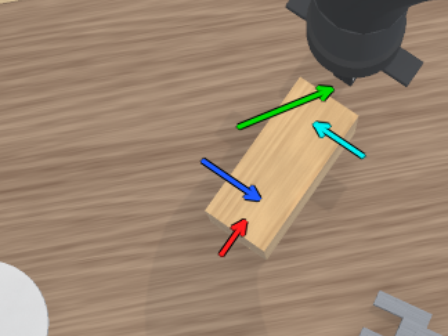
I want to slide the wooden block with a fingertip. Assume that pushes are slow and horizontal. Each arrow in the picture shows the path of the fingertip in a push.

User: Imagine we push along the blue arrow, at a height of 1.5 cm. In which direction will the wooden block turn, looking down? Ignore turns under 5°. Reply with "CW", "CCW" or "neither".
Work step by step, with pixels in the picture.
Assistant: The push goes from (203, 160) to (258, 198).
In the picture, it goes mostly right.
The center of mass is at (282, 170). Projected to the push's height, it's at (283, 174).
The push's line passes below the center of mass.
Pushing right, below the center of mass, turns it counterclockwise.
Answer: CCW
